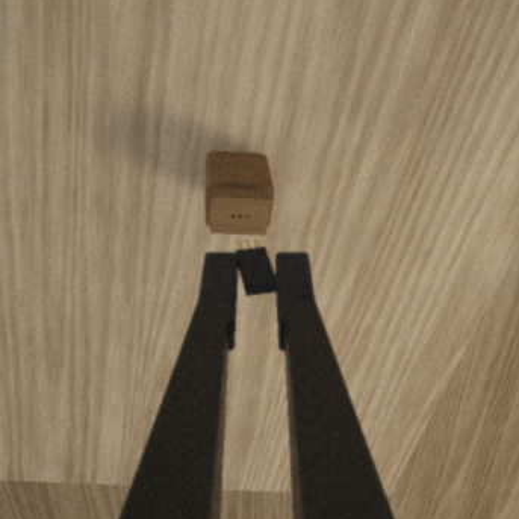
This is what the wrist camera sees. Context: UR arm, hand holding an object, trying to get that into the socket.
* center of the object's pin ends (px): (246, 240)
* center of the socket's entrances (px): (240, 216)
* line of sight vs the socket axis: 33 degrees
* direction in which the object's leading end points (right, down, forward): [-0.20, -0.56, 0.81]
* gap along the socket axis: 30.3 mm
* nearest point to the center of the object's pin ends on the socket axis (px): (245, 269)
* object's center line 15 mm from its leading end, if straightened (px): (250, 271)
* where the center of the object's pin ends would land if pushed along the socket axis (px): (241, 189)
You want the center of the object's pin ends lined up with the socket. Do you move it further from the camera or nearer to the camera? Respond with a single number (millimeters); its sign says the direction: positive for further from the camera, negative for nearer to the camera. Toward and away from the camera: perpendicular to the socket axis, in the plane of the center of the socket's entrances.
11.0
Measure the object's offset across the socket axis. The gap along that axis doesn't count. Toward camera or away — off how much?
11.0 mm toward the camera.
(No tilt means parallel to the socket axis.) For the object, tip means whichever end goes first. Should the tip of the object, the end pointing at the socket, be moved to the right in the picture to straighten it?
Yes
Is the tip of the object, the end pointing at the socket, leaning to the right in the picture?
No
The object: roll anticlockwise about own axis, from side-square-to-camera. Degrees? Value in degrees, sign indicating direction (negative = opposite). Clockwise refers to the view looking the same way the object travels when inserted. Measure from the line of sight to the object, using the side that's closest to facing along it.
-14
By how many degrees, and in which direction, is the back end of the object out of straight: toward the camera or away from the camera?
3°, away from the camera
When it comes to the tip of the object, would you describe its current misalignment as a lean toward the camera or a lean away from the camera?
Toward
